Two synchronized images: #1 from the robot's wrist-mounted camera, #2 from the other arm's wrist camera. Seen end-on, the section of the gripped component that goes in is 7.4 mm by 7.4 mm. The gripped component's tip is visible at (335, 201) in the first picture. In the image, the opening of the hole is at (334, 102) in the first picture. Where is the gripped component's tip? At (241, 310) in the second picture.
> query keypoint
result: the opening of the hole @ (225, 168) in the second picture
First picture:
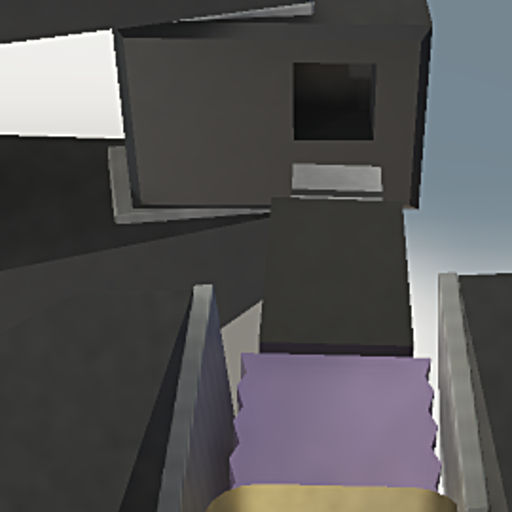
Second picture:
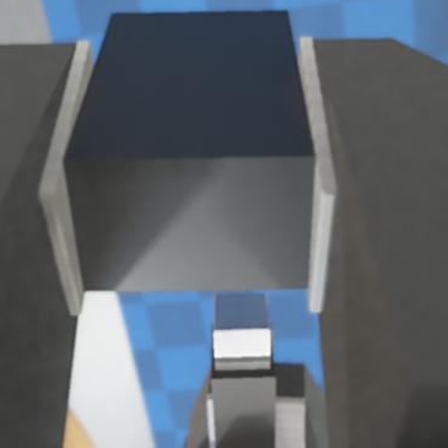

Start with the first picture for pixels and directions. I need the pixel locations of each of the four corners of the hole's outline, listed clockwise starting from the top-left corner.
(292, 62), (376, 63), (373, 140), (293, 140)

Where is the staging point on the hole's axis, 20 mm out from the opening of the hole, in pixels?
(341, 202)

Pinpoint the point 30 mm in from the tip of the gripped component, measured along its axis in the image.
(334, 423)

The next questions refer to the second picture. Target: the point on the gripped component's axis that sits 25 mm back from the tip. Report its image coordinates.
(244, 433)

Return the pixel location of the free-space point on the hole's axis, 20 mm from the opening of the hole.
(227, 291)

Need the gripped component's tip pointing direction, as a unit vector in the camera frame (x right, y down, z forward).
[-0.03, -0.86, -0.51]

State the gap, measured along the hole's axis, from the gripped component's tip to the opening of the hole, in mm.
23 mm

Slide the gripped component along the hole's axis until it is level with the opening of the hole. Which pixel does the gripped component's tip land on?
(240, 171)

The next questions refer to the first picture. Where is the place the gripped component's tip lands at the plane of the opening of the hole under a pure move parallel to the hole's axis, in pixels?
(327, 86)

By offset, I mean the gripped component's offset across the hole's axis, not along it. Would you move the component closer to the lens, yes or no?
No

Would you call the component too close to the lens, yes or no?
Yes

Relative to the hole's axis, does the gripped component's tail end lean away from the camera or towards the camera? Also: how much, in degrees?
towards, 1°

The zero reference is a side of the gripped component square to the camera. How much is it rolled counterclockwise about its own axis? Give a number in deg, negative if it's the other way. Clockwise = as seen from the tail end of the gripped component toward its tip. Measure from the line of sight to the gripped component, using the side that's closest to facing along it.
-1

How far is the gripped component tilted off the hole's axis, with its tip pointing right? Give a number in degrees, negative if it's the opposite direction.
2

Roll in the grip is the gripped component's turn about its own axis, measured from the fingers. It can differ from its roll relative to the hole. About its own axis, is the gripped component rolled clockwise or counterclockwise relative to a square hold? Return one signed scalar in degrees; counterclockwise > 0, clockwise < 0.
-5

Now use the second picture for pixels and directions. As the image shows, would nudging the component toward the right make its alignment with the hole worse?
Yes
